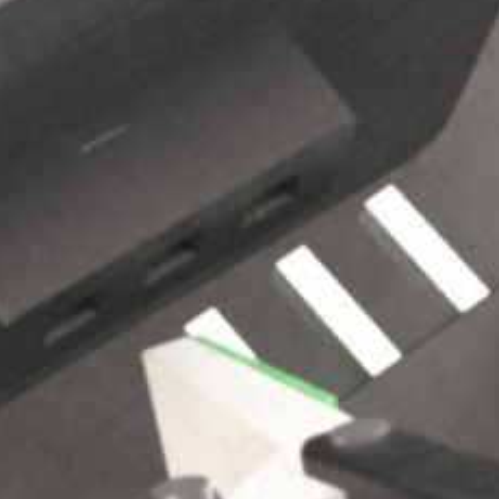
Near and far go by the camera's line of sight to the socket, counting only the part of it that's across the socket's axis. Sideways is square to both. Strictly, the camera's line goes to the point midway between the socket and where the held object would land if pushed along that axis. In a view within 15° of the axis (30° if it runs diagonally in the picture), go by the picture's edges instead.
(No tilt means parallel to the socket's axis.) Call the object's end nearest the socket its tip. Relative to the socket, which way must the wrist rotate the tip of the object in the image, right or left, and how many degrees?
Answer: Right, 3.3 degrees
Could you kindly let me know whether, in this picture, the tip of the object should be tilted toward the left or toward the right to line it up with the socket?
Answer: The tip should be tilted toward the right.
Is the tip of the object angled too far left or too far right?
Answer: Too far left
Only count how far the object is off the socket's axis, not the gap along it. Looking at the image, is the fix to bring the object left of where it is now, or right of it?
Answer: The fix is to bring it left.
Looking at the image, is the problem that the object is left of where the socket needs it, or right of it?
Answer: It's right of it.
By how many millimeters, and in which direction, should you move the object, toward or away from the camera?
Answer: 9.4 mm toward the camera
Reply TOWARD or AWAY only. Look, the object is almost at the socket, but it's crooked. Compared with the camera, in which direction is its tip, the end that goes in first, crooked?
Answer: TOWARD
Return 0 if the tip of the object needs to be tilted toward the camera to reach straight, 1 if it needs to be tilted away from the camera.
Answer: 1
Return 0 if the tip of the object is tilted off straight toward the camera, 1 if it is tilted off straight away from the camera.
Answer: 0
